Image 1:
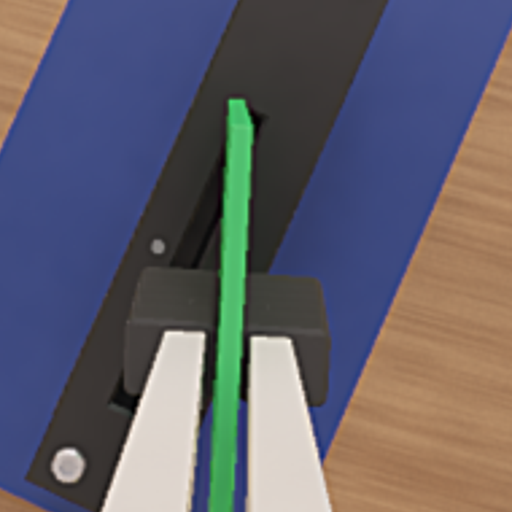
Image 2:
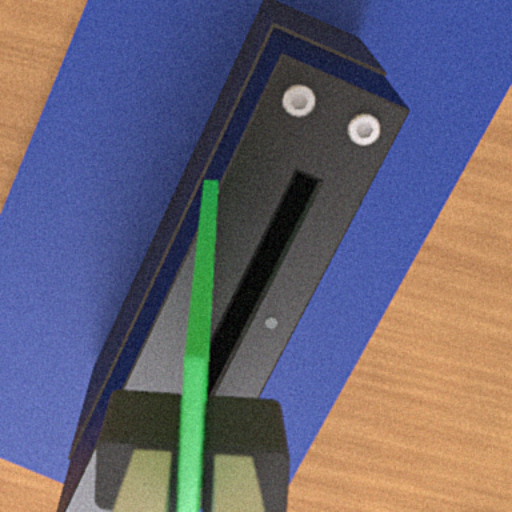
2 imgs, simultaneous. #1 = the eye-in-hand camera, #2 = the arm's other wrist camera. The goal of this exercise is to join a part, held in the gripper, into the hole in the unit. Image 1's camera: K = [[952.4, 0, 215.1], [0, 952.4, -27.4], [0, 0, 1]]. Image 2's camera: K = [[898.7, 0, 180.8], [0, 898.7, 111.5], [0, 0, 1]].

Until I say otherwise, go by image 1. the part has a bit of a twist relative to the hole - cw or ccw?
ccw
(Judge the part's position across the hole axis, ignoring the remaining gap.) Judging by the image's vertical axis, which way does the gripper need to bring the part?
Down
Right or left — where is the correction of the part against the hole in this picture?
Left
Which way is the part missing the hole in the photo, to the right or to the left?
It's missing it to the right.
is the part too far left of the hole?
no
